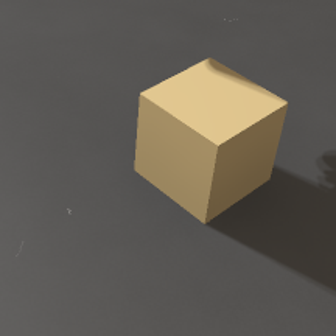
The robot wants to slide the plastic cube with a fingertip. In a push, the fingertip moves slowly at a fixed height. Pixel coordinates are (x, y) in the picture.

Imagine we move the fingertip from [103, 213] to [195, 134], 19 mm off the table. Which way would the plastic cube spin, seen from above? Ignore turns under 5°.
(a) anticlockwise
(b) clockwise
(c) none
c
